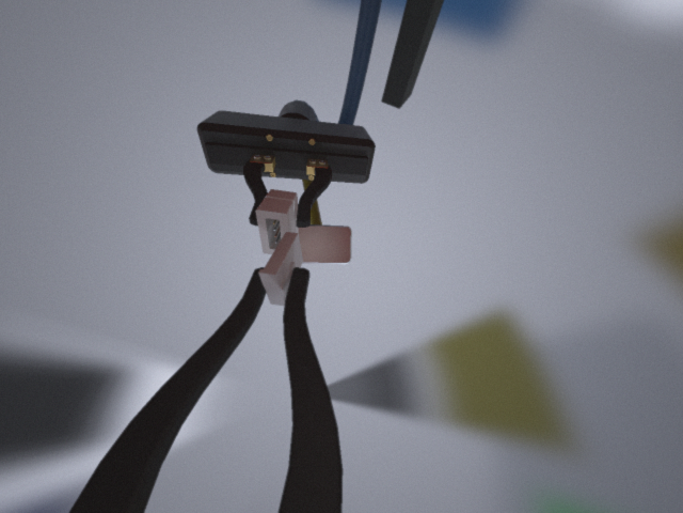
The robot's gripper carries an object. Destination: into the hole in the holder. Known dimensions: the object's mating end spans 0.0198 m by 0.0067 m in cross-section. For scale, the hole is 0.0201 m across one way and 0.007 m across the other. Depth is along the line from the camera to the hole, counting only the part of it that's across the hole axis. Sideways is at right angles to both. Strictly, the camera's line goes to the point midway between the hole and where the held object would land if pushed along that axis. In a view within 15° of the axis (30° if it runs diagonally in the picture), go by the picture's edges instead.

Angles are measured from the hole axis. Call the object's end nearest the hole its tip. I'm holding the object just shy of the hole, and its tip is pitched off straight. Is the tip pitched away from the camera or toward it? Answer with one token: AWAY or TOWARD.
TOWARD
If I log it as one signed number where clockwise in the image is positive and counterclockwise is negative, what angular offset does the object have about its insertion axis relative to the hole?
-6.9°
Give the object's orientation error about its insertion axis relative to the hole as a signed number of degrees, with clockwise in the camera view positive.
-6.9°
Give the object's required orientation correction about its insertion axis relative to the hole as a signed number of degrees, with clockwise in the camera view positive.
6.9°
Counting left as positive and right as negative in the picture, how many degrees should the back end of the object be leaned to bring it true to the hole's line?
-5.2°
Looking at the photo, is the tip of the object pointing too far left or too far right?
It's pointing too far right.
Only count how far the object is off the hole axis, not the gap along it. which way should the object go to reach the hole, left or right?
left
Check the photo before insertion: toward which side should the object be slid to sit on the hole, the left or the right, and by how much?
The left, 12.1 mm
